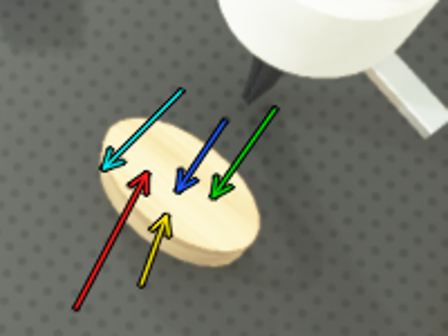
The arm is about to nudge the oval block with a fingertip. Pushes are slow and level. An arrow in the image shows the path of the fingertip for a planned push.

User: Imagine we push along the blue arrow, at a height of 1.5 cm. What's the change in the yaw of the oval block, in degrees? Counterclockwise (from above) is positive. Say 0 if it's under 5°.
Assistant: 0
